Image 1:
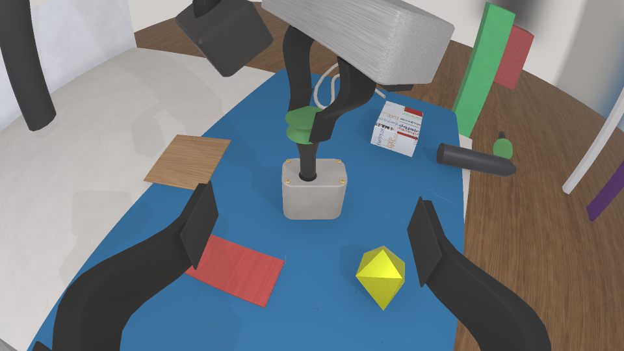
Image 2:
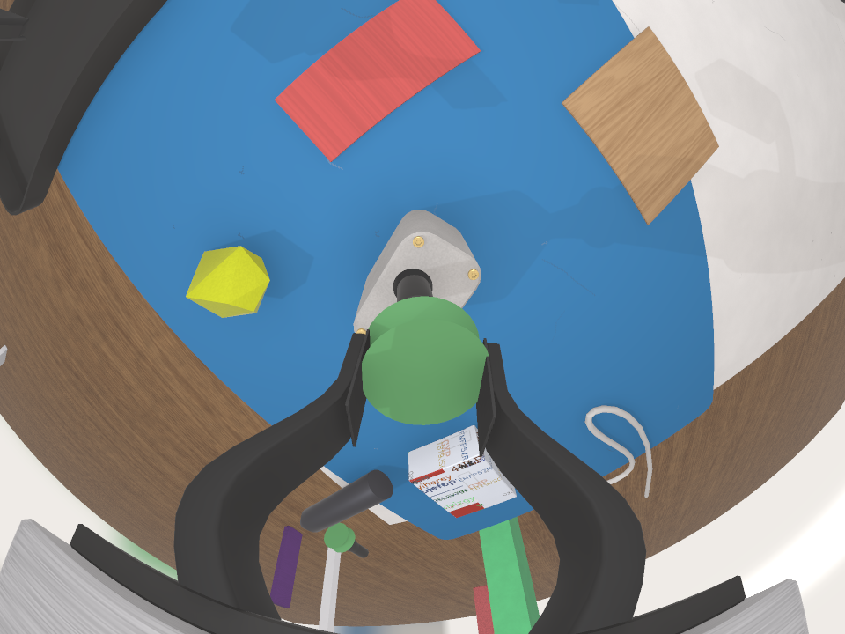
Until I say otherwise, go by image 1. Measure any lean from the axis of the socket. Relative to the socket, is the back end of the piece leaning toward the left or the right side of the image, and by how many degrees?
Toward the left side, 3 degrees
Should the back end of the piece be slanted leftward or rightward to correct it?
It should be slanted rightward.
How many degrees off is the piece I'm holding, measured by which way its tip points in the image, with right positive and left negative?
3°
